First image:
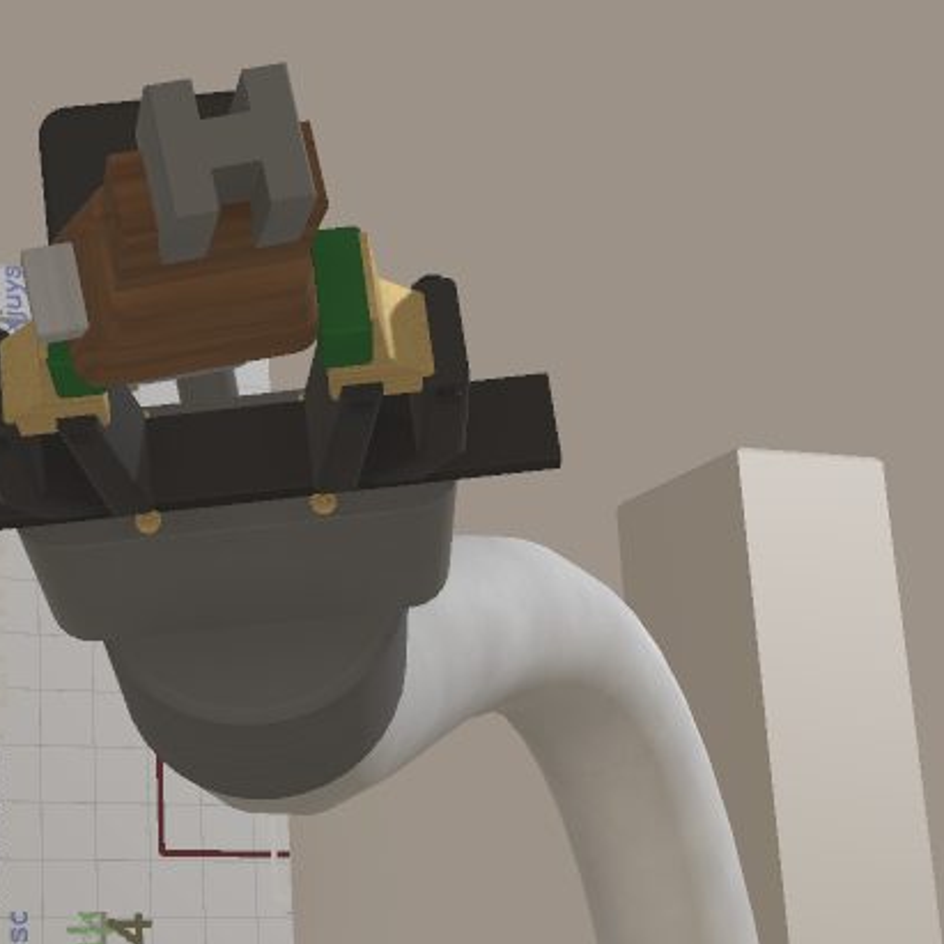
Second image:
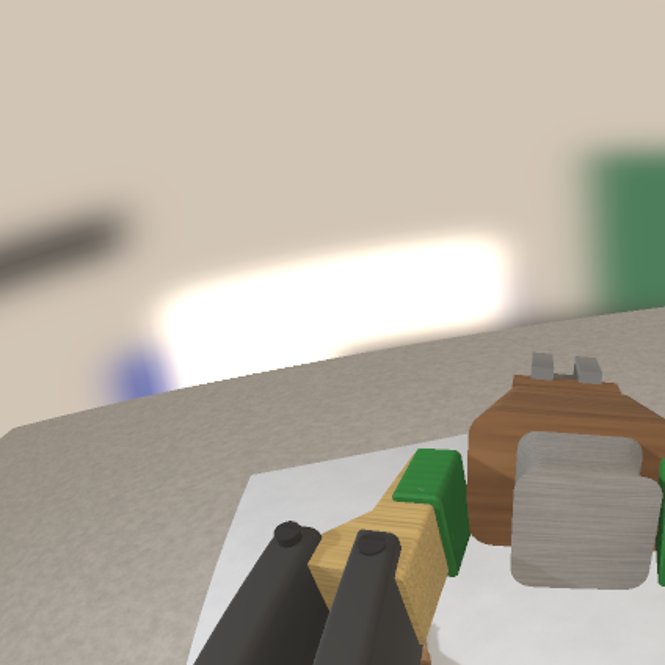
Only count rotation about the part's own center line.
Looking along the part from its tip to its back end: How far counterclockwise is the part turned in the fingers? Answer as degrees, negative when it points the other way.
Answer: 6

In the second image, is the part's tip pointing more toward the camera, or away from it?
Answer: away

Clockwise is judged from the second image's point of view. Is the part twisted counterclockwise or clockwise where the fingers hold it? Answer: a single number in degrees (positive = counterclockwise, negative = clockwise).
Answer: -6

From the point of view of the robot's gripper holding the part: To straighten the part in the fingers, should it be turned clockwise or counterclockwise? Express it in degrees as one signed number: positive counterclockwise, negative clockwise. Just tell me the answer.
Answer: 6
